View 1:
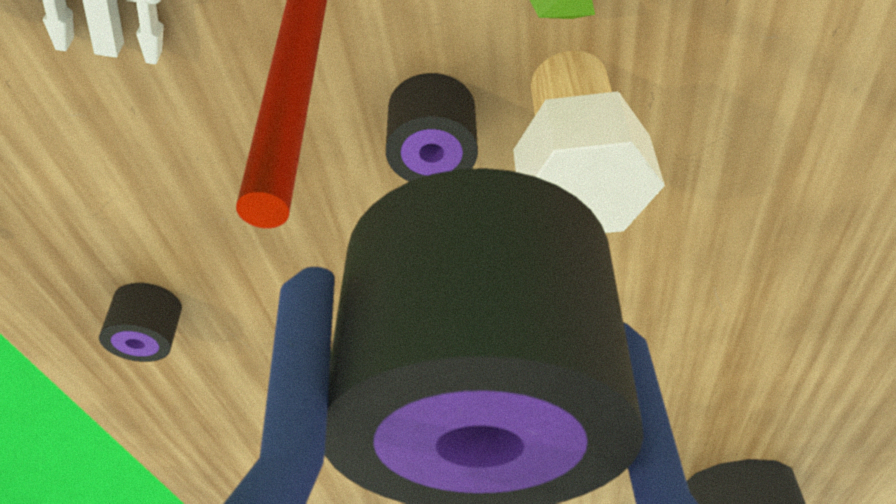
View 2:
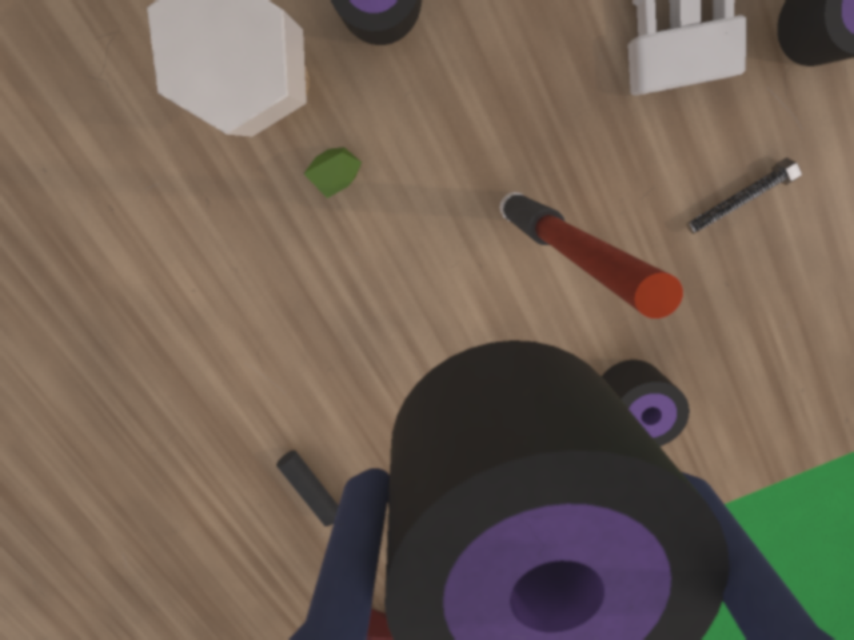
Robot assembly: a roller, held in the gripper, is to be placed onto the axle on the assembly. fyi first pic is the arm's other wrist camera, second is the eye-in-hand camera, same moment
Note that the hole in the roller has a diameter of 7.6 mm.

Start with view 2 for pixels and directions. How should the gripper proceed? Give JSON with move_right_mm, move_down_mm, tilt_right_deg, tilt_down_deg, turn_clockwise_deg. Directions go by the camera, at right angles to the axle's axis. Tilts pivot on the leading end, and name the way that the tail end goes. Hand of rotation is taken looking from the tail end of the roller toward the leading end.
{"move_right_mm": 21.9, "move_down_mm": -14.6, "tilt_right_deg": -3, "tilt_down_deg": -1, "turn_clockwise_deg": 0}
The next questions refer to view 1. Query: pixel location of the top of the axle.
[262, 210]
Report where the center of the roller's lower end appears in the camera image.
[477, 261]
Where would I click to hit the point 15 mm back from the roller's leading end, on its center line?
[479, 384]
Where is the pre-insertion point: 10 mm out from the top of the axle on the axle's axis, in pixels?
[249, 274]
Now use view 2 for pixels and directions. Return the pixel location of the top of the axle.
[658, 296]
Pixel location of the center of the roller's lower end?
[505, 443]
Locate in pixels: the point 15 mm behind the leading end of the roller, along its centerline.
[537, 537]
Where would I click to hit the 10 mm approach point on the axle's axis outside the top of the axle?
[696, 319]
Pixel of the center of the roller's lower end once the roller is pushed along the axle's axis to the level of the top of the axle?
[491, 393]
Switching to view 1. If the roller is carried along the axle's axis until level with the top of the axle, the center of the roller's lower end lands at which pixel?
[472, 175]
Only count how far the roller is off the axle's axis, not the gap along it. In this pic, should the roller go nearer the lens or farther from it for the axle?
Farther
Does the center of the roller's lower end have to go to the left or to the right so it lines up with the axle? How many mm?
24.7 mm left
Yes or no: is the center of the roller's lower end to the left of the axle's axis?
no
